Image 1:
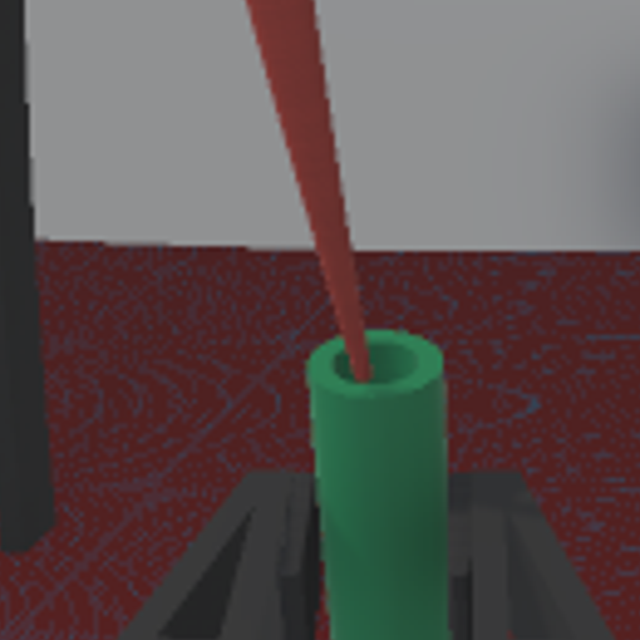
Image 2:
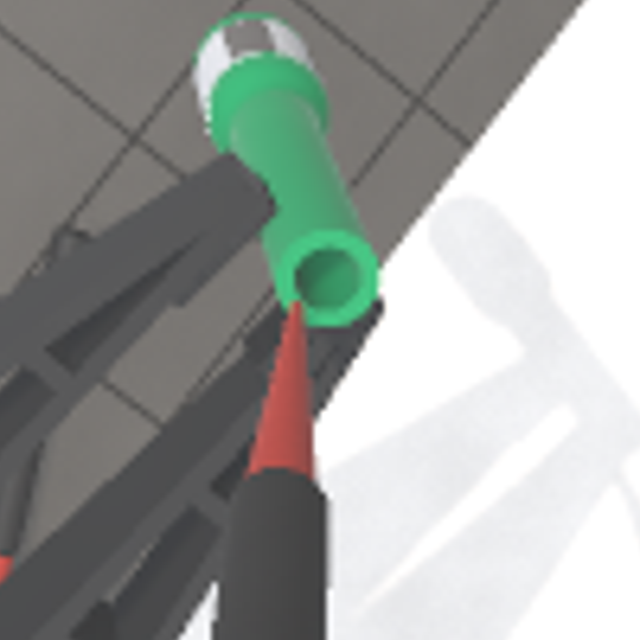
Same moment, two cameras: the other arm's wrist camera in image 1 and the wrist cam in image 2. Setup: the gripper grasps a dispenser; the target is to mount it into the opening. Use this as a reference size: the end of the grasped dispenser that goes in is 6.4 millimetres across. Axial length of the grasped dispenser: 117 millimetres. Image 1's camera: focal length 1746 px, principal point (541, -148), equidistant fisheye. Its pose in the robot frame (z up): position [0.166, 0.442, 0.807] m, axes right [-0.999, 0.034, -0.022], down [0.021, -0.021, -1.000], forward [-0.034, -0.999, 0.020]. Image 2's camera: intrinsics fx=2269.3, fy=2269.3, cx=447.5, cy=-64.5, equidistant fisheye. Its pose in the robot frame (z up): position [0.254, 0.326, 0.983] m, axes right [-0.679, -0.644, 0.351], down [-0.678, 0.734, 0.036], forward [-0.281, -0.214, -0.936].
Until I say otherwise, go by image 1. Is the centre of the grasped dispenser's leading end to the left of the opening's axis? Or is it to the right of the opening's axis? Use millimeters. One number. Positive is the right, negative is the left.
-1

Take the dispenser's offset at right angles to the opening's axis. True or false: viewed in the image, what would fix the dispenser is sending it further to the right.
True

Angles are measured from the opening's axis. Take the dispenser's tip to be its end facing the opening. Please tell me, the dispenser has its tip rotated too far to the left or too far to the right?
Too far to the right.

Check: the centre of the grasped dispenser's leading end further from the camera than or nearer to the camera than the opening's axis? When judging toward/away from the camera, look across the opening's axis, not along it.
nearer

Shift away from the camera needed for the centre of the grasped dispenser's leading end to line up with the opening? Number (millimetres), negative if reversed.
4

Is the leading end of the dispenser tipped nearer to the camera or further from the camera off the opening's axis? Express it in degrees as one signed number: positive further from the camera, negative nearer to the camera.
4

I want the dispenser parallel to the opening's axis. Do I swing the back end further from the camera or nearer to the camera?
further
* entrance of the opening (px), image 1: (375, 362)
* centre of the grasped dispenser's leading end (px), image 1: (363, 376)
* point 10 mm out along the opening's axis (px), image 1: (368, 248)
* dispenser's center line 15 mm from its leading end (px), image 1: (324, 206)
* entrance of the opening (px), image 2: (328, 279)
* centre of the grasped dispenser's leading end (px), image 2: (296, 306)
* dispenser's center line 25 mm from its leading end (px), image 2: (288, 401)
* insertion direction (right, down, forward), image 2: [-0.18, -0.22, 0.96]
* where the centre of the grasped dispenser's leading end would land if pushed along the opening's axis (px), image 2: (295, 302)
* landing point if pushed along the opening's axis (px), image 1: (364, 389)

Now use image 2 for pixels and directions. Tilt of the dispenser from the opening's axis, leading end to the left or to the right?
right
